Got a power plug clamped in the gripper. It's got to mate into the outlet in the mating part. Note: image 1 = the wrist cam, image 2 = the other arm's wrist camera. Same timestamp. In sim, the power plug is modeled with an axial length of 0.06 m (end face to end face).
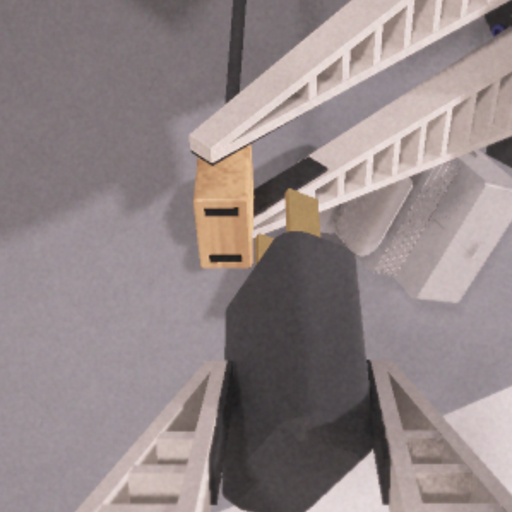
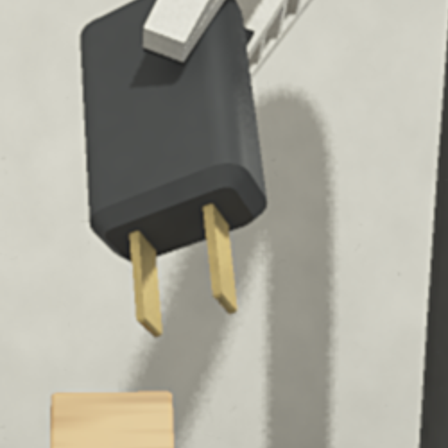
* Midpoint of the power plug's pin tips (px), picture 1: [285, 217]
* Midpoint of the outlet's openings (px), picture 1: [223, 235]
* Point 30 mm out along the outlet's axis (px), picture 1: [217, 341]
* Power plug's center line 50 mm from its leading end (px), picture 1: [294, 431]
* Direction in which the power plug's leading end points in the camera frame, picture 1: [-0.02, -0.79, 0.61]
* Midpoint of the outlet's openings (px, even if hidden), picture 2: [111, 406]
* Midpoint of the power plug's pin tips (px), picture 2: [186, 318]
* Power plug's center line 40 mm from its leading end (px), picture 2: [167, 108]
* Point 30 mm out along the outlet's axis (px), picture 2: [109, 251]
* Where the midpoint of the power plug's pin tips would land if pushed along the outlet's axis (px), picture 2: [189, 367]
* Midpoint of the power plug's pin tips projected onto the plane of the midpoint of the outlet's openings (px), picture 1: [285, 190]

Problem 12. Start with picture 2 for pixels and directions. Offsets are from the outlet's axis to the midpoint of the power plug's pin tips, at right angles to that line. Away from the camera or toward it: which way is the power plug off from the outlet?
toward

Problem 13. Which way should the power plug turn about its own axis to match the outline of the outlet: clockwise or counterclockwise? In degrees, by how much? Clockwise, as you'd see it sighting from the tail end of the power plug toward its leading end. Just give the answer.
Counterclockwise, 28 degrees

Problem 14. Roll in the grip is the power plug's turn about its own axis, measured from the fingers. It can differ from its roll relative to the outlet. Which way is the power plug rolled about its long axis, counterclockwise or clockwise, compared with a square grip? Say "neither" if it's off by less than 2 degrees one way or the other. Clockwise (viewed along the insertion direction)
Clockwise

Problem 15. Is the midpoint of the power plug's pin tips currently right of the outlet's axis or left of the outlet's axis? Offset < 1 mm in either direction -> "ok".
Right

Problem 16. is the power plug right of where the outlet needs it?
yes

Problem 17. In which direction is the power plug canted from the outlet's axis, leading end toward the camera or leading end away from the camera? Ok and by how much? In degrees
Away, 1 degree

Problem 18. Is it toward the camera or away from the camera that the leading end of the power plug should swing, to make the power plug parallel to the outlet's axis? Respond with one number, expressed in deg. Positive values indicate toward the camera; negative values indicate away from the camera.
1
